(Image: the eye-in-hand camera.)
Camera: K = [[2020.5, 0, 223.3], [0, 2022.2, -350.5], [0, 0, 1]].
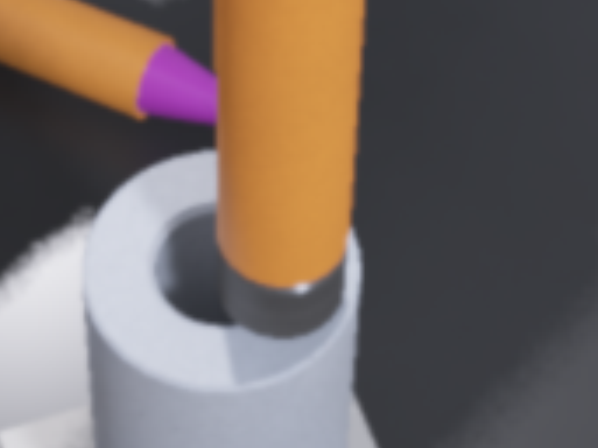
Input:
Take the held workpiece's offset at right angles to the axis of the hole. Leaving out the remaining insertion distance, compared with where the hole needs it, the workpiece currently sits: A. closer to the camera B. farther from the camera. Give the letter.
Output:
A

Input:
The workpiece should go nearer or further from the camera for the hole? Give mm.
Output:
Further, 3.4 mm.

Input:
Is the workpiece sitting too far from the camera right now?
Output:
No

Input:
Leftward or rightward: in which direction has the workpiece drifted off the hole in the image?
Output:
Rightward

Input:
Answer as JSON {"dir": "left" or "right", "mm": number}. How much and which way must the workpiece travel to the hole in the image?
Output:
{"dir": "left", "mm": 5.6}
